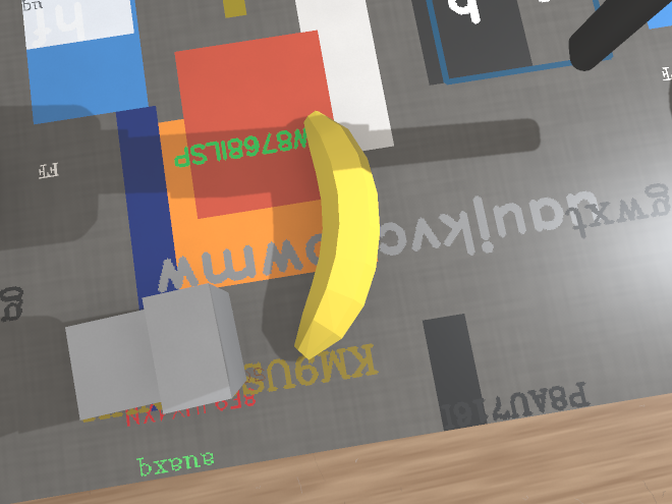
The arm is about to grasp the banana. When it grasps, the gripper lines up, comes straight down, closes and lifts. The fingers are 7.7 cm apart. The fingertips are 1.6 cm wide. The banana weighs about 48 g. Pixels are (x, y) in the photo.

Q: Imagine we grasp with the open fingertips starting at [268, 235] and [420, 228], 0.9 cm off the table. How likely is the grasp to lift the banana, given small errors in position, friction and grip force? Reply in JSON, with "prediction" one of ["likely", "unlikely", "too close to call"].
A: {"prediction": "too close to call"}
